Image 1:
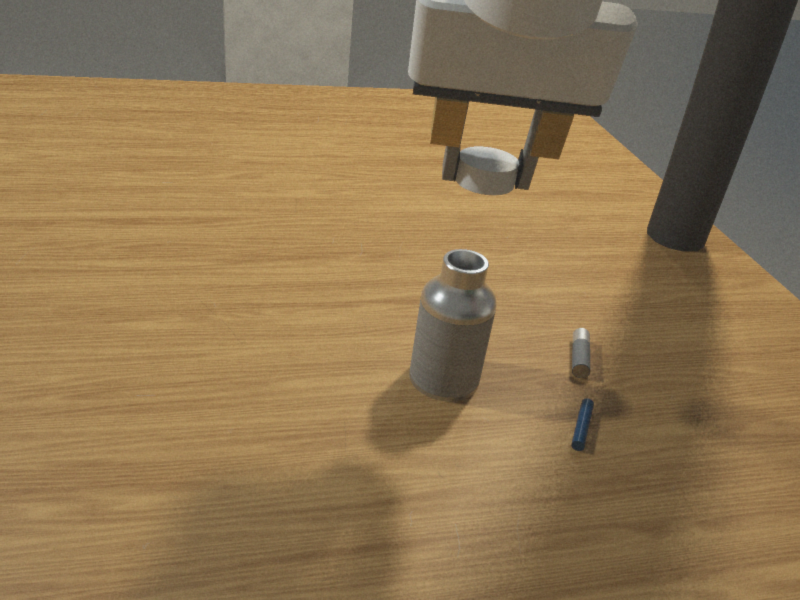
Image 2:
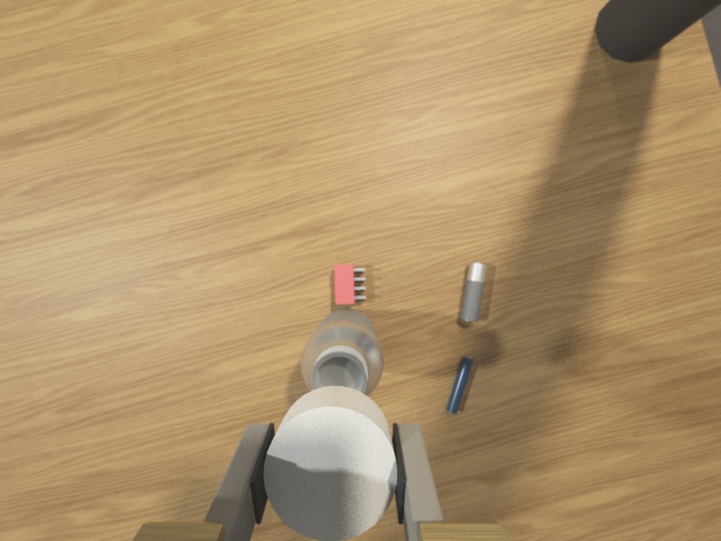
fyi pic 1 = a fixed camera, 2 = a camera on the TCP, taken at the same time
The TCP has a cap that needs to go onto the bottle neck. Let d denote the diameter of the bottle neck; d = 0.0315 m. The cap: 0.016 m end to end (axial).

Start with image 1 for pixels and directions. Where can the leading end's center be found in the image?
[484, 182]

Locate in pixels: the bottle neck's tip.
[466, 260]

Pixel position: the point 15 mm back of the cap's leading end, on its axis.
[488, 160]

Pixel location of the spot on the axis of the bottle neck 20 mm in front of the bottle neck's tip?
[470, 235]

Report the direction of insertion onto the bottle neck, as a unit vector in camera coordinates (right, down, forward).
[-0.11, 0.82, 0.56]

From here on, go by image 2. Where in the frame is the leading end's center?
[334, 442]

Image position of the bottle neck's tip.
[339, 380]

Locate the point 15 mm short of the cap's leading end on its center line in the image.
[330, 471]

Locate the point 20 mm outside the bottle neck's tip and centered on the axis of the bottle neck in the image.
[336, 395]

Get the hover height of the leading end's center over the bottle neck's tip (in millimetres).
59.1 mm

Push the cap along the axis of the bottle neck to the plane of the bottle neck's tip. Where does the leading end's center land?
[343, 380]

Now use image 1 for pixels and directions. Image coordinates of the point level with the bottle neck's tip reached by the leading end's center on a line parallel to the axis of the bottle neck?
[469, 260]

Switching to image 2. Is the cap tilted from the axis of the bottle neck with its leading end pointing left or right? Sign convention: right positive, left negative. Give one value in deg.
-0.1
